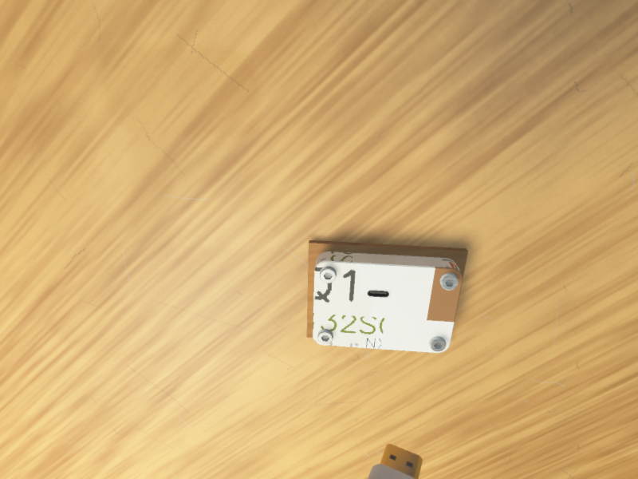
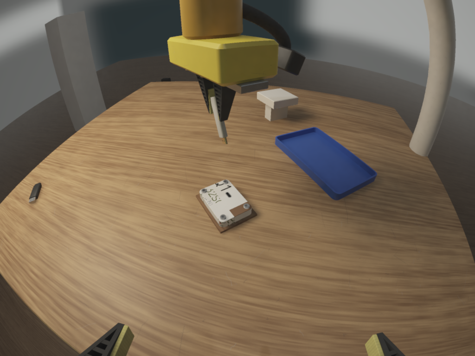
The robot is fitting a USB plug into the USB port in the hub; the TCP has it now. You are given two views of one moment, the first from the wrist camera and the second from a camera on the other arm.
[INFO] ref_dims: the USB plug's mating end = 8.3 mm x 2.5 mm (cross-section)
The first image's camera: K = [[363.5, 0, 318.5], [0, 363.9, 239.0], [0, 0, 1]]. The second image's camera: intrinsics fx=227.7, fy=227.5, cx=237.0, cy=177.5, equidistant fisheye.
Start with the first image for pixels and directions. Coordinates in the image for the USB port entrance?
[378, 293]

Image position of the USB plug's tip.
[404, 452]

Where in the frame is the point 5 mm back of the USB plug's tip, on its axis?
[398, 471]

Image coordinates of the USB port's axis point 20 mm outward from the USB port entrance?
[382, 322]

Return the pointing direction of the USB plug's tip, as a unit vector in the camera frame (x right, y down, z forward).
[0.43, -0.32, 0.84]

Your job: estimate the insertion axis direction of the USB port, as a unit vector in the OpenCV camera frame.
[0.07, -0.37, 0.93]

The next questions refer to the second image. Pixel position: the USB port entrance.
[228, 194]

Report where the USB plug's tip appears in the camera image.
[225, 143]

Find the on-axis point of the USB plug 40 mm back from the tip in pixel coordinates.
[215, 103]

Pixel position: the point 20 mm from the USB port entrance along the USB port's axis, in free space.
[227, 182]

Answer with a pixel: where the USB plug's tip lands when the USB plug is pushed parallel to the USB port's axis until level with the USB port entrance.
[228, 194]

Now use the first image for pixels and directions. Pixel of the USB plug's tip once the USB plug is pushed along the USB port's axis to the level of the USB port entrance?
[378, 293]

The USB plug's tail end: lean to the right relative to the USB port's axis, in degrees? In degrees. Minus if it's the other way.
-21

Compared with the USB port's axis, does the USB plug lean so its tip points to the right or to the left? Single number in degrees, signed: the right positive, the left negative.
21

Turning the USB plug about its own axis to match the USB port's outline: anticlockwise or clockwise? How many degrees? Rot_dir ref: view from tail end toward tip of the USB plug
Clockwise, 1°

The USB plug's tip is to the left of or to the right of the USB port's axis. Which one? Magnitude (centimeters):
0.0 cm
